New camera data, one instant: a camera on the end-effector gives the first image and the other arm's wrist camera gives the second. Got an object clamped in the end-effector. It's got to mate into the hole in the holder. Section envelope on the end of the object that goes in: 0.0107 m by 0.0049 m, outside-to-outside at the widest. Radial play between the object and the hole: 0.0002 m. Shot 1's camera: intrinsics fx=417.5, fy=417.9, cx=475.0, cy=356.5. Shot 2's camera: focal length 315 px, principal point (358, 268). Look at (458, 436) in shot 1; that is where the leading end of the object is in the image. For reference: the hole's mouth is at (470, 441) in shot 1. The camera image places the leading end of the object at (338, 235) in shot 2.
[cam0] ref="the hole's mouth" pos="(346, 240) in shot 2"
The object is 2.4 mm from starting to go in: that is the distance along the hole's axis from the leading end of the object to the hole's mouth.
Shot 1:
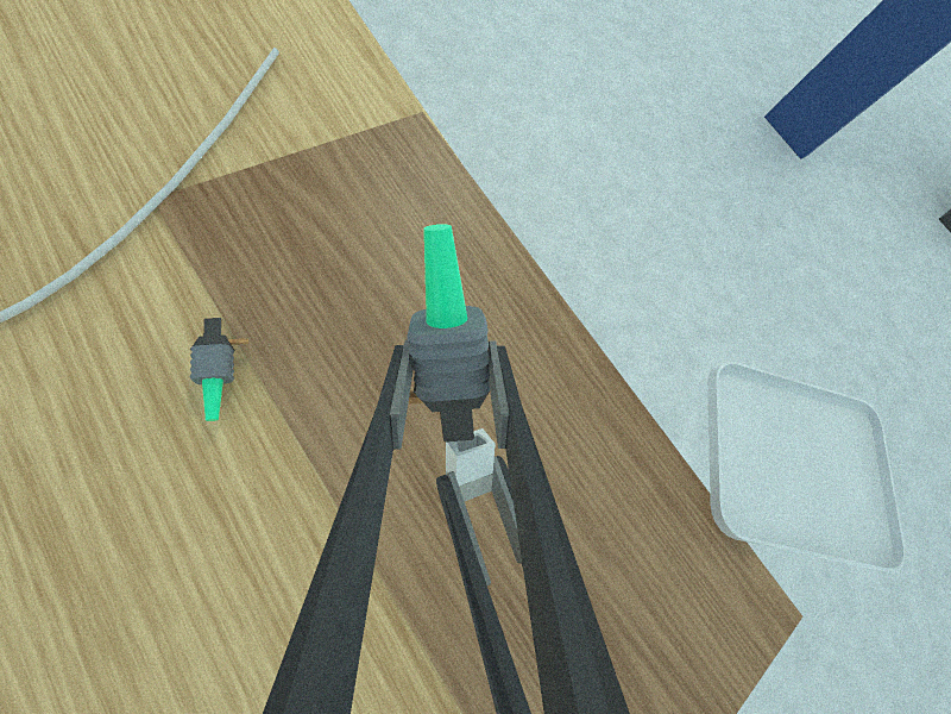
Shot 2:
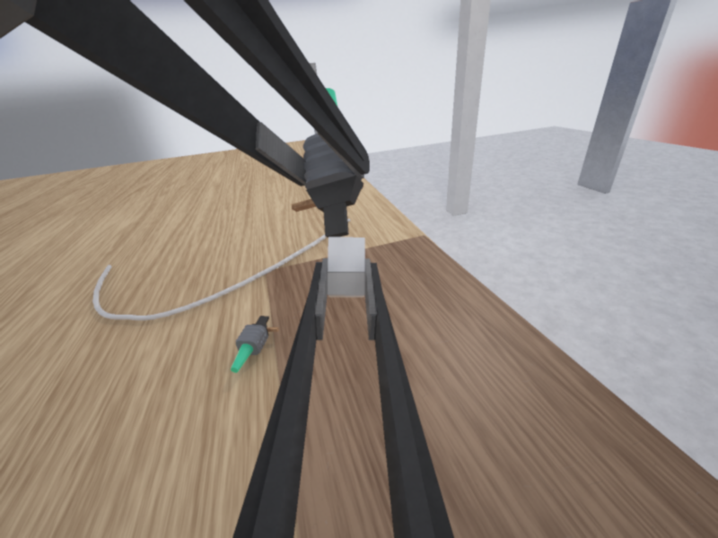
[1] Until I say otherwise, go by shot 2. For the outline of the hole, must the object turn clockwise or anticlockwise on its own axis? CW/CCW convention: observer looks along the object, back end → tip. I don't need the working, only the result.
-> anticlockwise
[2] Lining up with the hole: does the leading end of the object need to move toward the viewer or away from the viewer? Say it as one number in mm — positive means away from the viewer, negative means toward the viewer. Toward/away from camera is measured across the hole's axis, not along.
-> -2
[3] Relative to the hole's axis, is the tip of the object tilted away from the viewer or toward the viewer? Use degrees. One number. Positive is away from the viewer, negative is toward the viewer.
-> -3
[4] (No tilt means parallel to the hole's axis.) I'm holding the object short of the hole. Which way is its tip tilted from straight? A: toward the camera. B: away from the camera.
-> A
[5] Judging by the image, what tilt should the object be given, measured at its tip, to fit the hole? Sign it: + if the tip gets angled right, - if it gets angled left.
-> -5°
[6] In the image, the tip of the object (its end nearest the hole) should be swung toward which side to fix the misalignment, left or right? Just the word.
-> left
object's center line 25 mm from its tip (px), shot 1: (452, 376)
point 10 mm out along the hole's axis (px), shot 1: (471, 419)
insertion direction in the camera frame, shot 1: [-0.04, 0.87, 0.50]
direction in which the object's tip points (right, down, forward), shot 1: [0.06, 0.87, 0.49]
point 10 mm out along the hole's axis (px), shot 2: (346, 217)
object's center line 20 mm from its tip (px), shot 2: (335, 192)
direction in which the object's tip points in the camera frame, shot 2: [0.08, 0.97, -0.21]
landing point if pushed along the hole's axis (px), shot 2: (337, 241)
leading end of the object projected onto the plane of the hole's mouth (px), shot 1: (458, 441)
